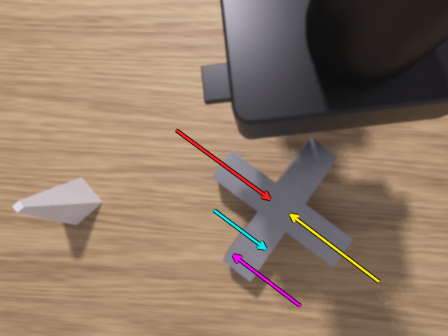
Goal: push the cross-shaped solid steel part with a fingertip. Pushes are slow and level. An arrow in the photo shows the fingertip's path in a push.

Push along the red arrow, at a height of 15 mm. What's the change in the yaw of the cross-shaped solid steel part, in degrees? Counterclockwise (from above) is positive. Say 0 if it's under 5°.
0
